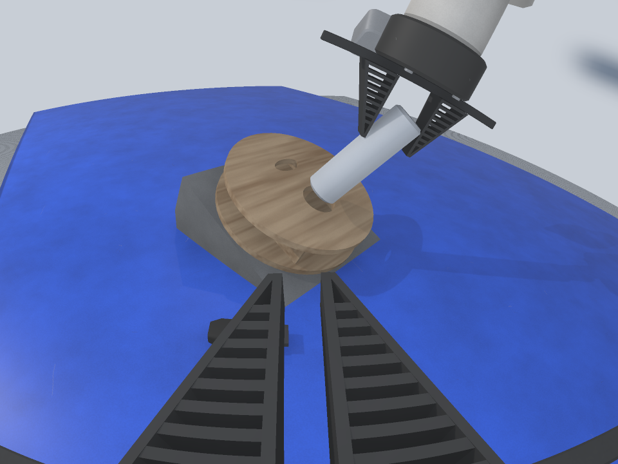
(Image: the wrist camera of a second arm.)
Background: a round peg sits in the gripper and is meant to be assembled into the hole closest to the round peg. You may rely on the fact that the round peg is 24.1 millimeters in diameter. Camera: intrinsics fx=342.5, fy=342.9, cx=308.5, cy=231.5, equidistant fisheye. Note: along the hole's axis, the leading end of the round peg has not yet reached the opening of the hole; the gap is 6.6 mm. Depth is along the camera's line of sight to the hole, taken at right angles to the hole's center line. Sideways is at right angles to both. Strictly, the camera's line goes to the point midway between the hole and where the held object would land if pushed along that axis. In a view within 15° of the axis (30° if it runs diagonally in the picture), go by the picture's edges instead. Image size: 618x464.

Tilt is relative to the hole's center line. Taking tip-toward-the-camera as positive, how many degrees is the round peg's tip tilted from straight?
13.9 degrees
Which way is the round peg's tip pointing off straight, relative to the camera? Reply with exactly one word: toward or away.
toward
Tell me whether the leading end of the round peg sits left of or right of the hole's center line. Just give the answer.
left
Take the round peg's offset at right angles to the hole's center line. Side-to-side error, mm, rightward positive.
-2.1 mm
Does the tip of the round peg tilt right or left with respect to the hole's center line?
left
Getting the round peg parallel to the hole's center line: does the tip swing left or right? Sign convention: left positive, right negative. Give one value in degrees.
-16.1
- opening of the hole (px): (319, 198)
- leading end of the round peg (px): (320, 191)
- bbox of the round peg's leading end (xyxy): [310, 179, 330, 202]
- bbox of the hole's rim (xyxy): [303, 185, 335, 212]
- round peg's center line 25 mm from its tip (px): (347, 168)
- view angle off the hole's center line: 53.3°
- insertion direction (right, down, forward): [-0.42, 0.61, 0.67]
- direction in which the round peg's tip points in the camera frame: [-0.70, 0.55, 0.45]
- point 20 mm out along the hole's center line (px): (332, 178)
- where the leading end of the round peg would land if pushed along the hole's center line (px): (316, 197)
